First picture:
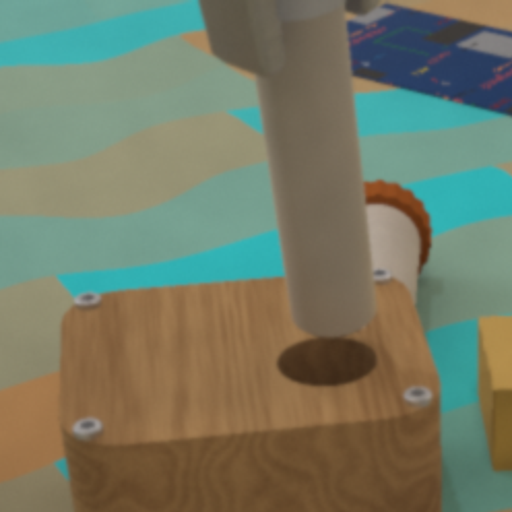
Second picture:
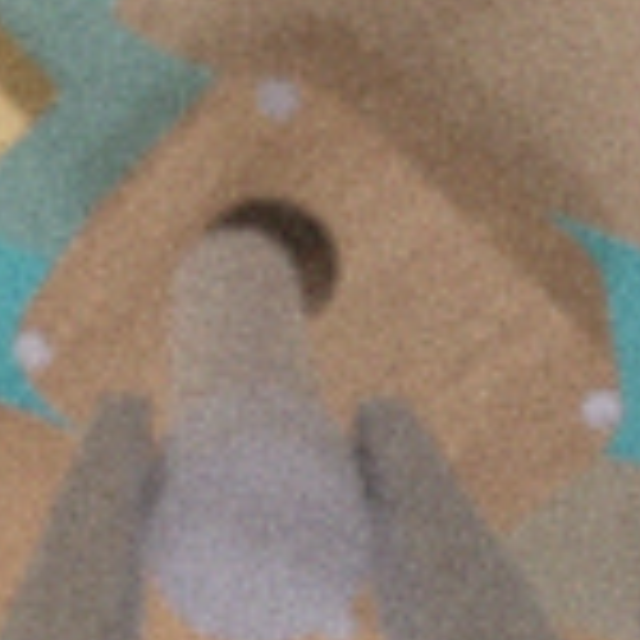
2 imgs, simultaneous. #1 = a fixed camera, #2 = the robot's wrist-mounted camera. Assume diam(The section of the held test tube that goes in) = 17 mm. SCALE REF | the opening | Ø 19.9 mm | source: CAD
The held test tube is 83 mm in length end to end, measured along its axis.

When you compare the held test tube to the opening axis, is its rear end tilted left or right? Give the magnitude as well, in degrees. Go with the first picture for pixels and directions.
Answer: Left, 3 deg
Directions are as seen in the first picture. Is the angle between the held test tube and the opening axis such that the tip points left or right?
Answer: Right
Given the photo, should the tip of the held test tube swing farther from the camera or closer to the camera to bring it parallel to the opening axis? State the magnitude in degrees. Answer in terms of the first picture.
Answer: Closer, 10 deg
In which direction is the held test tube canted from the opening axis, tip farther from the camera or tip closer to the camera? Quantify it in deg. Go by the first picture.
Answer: Farther, 10 deg
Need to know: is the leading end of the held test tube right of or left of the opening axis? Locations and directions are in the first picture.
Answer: Right
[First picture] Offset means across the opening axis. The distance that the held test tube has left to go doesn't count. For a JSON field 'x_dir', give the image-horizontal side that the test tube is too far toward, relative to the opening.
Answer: right
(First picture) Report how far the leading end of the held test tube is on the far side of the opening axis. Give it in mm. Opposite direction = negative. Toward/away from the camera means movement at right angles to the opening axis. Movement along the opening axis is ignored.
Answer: 3
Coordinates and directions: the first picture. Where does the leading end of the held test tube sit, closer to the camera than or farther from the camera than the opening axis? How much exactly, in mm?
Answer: Farther, 3 mm
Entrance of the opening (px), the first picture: (327, 361)
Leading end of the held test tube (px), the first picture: (334, 313)
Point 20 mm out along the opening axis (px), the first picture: (322, 270)
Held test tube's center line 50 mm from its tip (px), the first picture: (305, 89)
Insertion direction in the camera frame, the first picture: [-0.01, 0.83, 0.56]
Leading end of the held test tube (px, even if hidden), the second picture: (234, 289)
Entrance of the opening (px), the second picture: (267, 266)
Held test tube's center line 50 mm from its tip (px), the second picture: (247, 418)
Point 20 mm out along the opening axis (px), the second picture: (248, 316)
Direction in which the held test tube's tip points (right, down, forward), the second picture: [0.03, -0.35, 0.94]
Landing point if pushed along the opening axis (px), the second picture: (244, 267)
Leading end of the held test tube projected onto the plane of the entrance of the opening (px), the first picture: (336, 353)
